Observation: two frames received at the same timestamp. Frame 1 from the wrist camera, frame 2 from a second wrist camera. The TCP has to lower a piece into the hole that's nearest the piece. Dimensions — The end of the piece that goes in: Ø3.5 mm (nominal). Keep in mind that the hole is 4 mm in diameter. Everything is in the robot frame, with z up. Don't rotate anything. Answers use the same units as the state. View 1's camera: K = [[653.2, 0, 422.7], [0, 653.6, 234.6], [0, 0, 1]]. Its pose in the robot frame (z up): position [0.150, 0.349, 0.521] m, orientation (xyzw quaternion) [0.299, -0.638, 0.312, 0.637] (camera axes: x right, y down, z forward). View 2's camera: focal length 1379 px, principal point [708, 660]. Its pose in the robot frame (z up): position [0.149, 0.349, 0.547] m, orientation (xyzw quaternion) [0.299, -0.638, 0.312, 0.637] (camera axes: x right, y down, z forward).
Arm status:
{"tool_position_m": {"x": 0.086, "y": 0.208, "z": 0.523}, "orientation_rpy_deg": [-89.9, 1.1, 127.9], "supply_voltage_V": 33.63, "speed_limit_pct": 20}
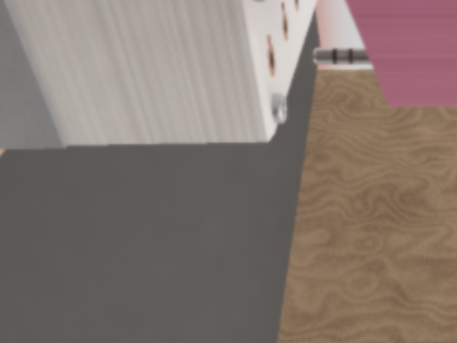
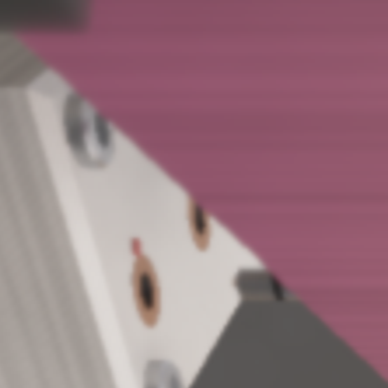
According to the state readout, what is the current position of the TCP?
{"x": 0.086, "y": 0.208, "z": 0.523}
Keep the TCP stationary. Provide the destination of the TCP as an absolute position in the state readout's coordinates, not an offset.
{"x": 0.086, "y": 0.208, "z": 0.523}
